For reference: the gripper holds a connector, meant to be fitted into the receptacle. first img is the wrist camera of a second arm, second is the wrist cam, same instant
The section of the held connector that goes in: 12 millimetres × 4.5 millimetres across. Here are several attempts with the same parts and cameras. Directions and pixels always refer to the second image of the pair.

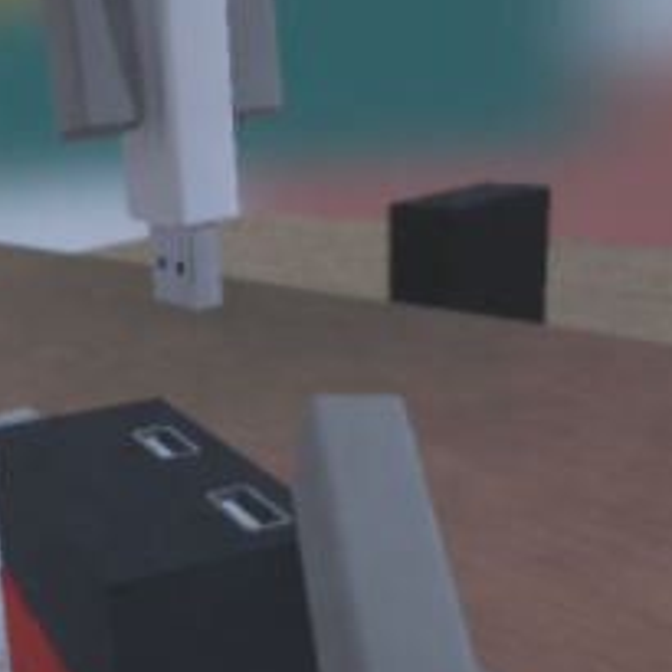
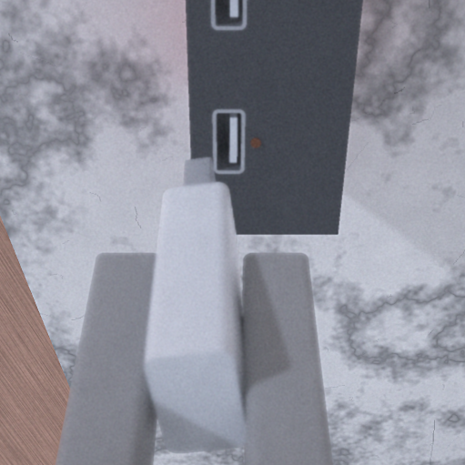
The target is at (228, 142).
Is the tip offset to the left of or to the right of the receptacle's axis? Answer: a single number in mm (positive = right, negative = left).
-4.3
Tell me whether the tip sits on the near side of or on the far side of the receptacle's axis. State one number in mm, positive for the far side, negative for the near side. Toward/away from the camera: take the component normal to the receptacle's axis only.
-1.6
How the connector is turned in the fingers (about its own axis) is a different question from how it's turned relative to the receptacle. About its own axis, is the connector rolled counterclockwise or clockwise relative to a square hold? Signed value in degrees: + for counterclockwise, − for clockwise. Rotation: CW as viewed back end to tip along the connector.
8
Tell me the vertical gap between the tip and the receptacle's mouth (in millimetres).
21.2 mm

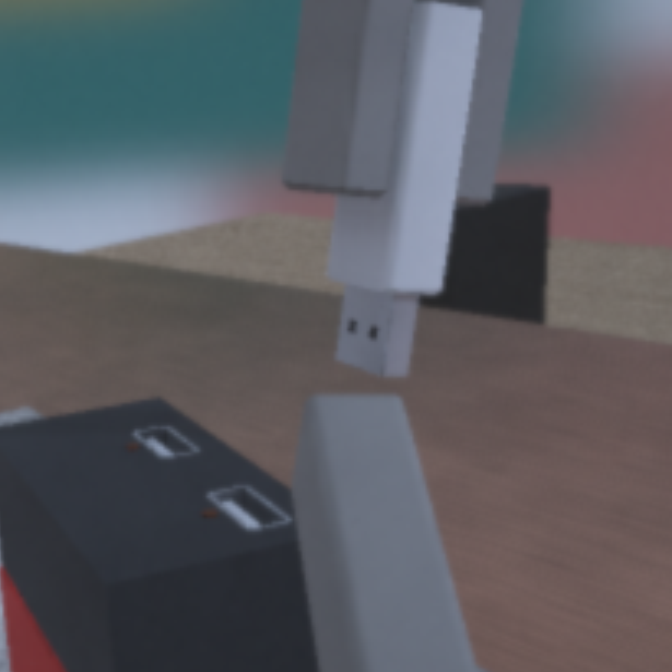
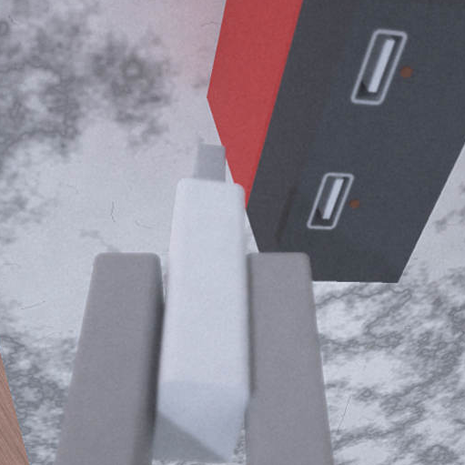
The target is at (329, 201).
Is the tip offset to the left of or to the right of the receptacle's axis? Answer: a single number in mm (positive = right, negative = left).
-18.8
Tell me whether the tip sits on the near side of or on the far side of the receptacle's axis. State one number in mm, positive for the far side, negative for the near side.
-24.2
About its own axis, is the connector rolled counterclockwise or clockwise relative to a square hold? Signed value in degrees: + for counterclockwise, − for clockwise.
-8
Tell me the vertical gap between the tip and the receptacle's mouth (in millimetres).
9.5 mm

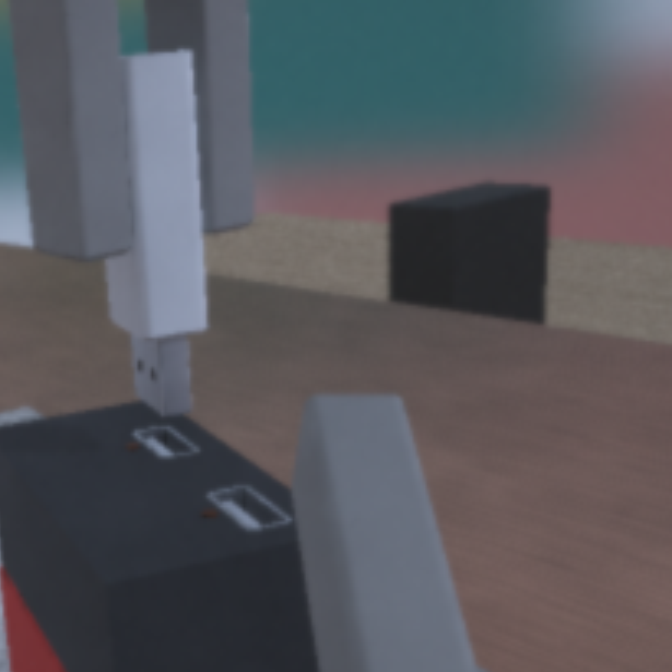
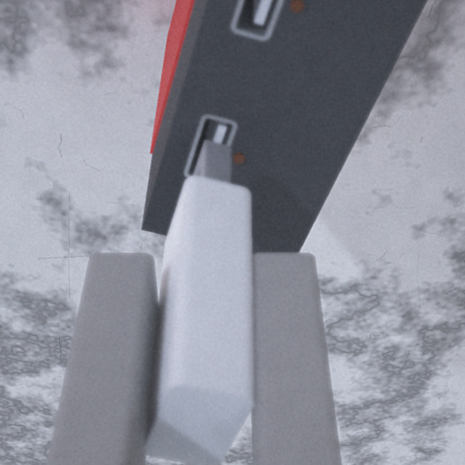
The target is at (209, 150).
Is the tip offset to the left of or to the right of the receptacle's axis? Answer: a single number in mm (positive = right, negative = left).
0.0
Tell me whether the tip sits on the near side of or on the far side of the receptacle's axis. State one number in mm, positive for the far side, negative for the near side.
-0.1
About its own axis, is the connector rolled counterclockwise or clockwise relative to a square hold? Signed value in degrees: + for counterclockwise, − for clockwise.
-17
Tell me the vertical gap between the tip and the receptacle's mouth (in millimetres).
6.0 mm
